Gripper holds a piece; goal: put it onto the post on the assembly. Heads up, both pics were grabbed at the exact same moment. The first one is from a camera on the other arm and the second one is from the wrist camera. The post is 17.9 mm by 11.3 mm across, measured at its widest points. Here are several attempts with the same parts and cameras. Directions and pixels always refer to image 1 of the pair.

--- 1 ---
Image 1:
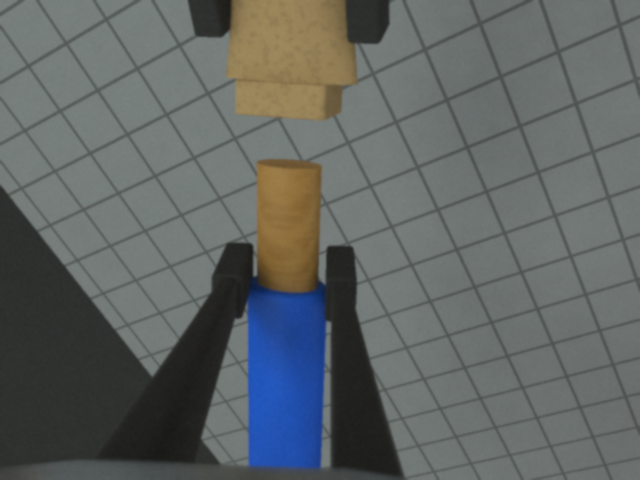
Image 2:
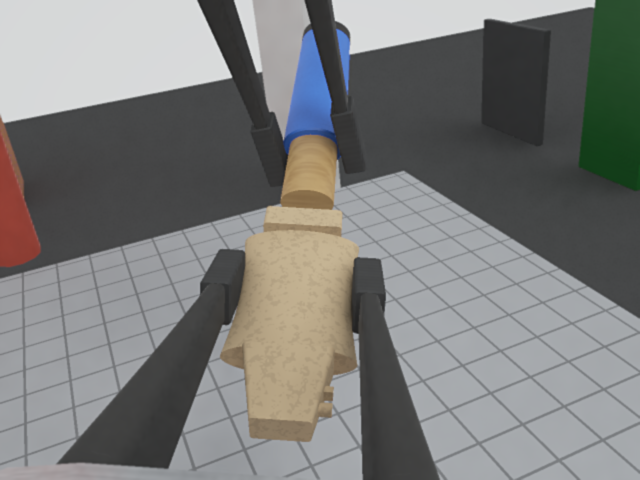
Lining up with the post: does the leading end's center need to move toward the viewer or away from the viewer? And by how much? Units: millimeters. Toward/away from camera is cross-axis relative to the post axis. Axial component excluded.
0 mm
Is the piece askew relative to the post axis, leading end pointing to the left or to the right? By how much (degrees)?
0°
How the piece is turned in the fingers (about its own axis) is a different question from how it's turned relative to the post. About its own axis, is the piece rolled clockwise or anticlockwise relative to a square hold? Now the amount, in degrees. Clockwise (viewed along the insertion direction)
0°
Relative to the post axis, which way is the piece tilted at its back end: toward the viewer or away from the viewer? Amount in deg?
0°
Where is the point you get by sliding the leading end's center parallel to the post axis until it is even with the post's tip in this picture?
(289, 163)

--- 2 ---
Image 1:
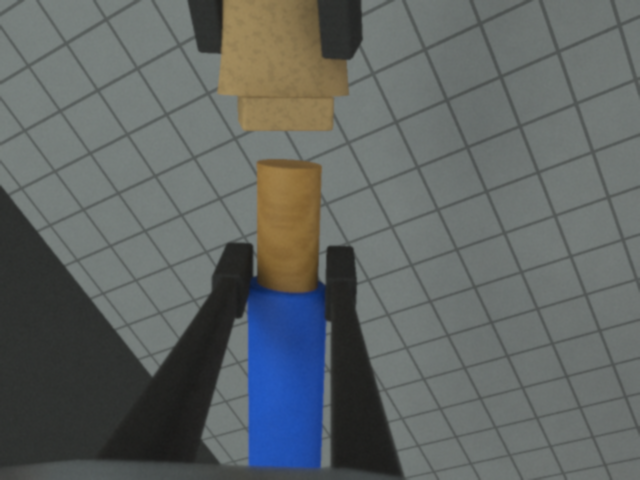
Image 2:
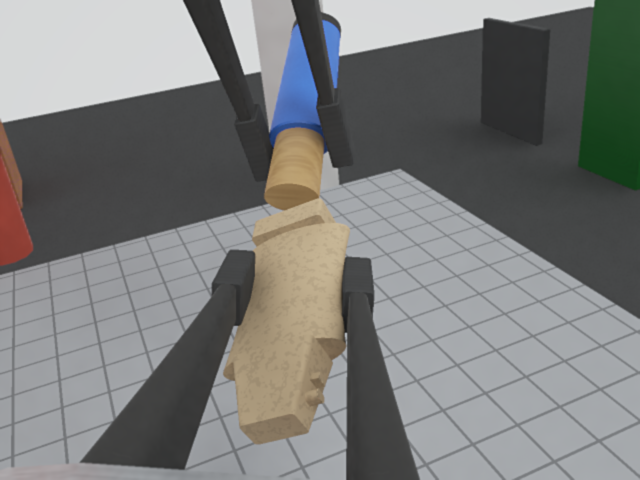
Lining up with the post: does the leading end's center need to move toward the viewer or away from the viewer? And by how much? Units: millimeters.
6 mm toward
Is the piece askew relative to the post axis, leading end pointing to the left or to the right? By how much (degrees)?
0°
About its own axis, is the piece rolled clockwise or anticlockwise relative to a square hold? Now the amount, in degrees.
28° anticlockwise
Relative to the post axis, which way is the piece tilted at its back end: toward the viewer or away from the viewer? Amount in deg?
0°
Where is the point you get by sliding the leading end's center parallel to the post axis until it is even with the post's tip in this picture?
(283, 159)

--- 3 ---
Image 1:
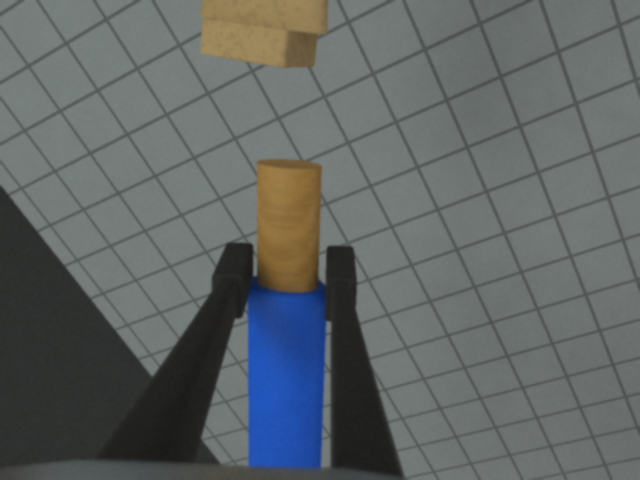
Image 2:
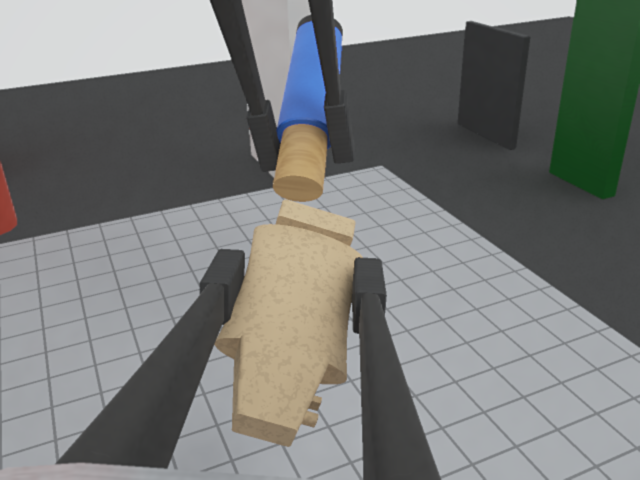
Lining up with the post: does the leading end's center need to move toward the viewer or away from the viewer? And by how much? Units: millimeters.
2 mm away
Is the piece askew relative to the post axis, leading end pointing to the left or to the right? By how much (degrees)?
5° left
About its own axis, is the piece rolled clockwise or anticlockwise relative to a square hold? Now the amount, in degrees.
13° clockwise
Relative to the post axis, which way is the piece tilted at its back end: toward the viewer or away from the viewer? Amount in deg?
1° toward
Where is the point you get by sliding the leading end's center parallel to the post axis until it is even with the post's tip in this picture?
(258, 165)

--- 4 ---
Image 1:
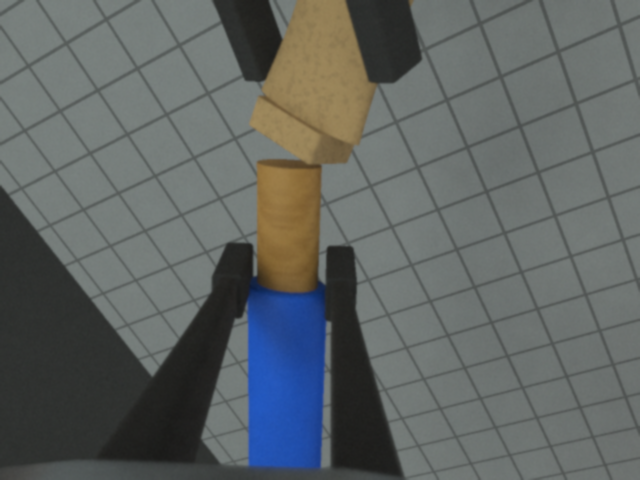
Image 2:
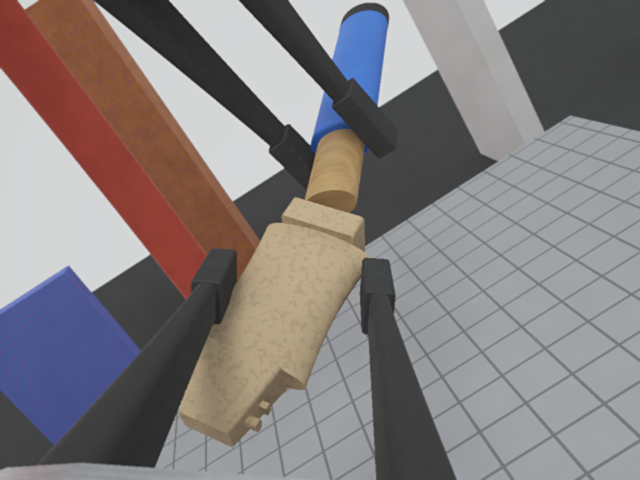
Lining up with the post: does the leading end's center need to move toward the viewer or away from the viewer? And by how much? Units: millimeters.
3 mm toward
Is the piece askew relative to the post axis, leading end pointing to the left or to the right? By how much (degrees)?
18° left
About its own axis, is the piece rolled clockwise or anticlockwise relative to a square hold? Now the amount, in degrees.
6° anticlockwise
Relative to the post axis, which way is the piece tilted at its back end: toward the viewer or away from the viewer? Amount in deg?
7° toward
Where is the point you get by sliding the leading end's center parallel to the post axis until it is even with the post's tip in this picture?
(297, 161)

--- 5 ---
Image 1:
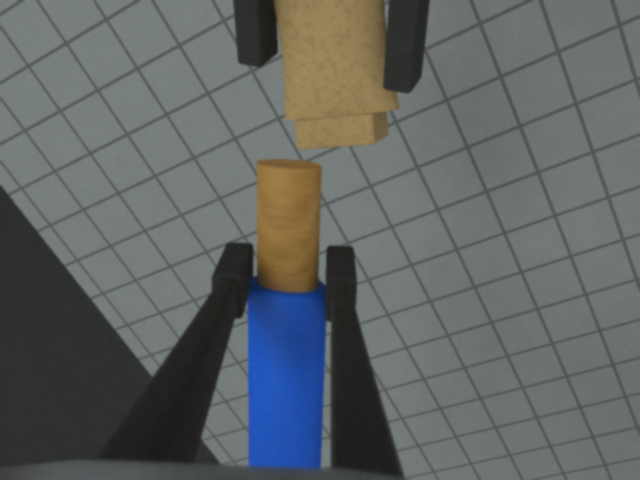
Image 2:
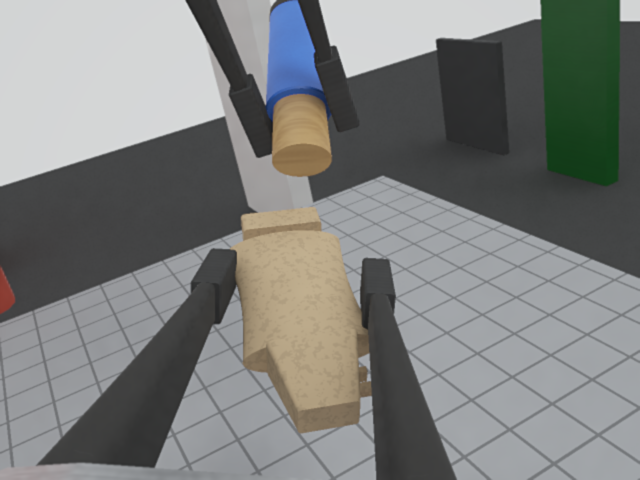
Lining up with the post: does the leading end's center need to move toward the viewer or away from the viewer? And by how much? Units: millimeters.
21 mm toward
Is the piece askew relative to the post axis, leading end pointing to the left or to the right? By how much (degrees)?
9° right
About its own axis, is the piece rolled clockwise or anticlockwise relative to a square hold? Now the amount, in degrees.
2° anticlockwise
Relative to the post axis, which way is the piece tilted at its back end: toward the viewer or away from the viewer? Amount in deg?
3° away
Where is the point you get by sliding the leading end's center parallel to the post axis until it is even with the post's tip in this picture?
(343, 150)
